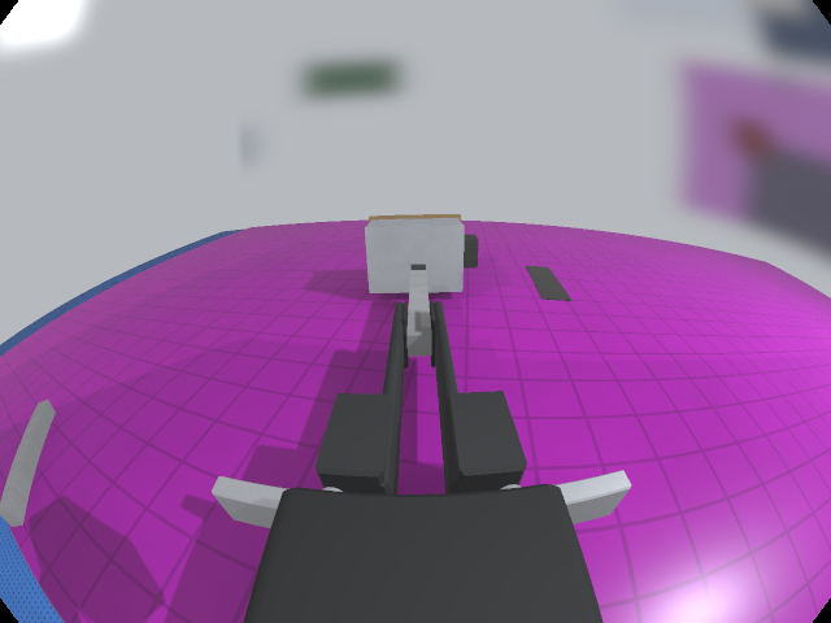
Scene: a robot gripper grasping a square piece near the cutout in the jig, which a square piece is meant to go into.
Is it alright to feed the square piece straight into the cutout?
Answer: Yes. It's lined up and straight, so push it straight in.
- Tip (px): (418, 277)
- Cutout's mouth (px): (418, 271)
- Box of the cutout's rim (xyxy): [410, 264, 426, 278]
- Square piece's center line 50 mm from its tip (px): (418, 307)
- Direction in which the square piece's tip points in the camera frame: [0.00, -0.42, 0.91]
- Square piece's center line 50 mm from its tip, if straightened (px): (418, 307)
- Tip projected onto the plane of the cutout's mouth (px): (418, 271)
